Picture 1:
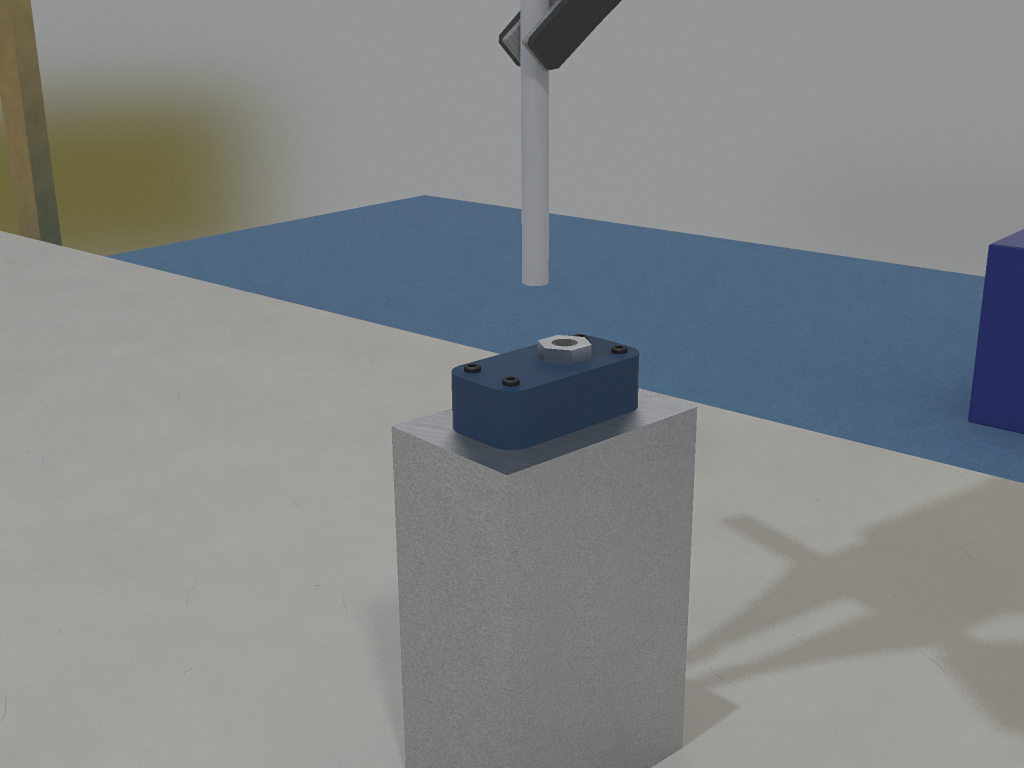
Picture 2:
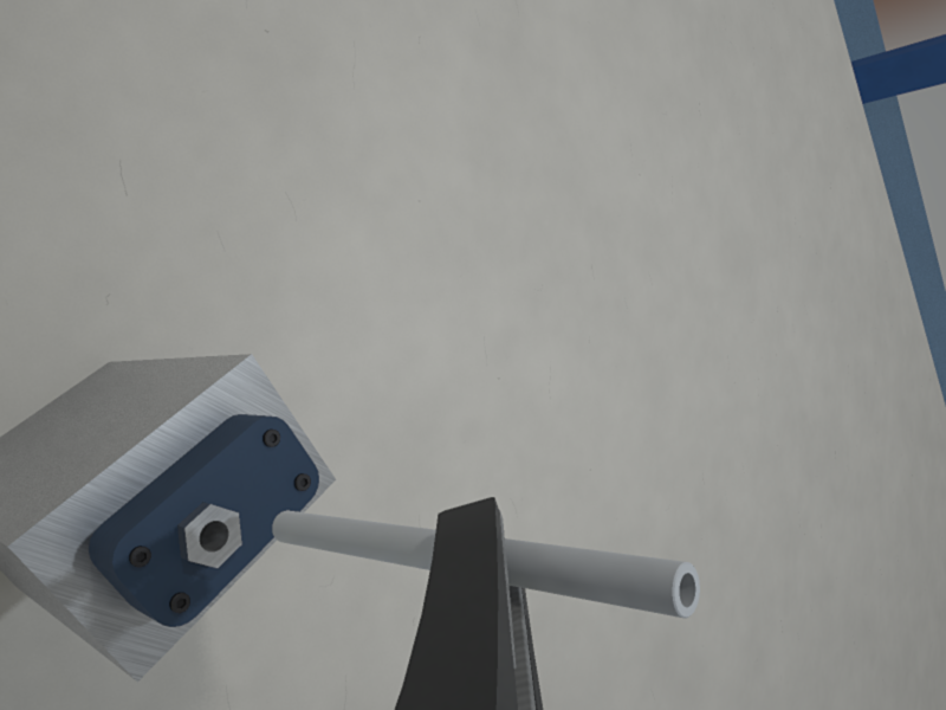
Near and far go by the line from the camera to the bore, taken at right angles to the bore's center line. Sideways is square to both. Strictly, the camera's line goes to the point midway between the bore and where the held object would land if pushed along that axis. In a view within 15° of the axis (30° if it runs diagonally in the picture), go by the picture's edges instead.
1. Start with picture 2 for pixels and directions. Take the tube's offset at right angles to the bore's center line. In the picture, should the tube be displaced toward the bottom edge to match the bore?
Yes
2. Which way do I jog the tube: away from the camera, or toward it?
toward
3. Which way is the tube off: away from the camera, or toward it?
away
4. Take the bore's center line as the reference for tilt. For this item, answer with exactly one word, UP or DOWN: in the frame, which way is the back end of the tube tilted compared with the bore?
UP
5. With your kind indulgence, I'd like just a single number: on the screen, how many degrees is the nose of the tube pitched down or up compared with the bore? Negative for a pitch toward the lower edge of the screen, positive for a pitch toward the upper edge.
-3.2°
